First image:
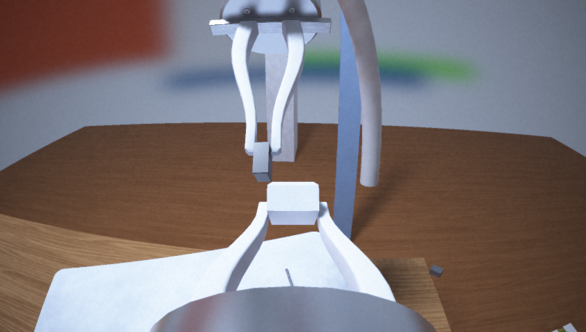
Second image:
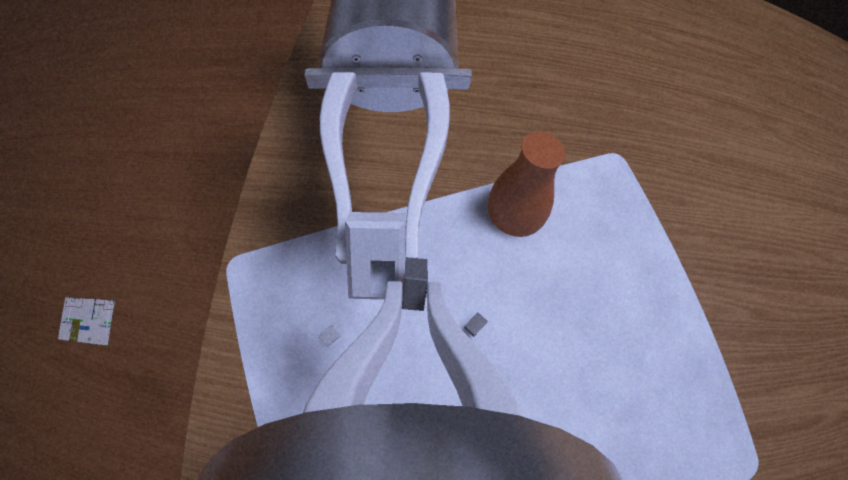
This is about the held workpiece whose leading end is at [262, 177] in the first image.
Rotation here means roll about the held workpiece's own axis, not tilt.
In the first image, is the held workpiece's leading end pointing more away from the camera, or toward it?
Toward
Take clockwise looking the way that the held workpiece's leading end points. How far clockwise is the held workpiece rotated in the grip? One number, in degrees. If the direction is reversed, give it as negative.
5
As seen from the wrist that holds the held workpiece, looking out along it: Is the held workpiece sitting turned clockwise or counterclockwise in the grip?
Clockwise
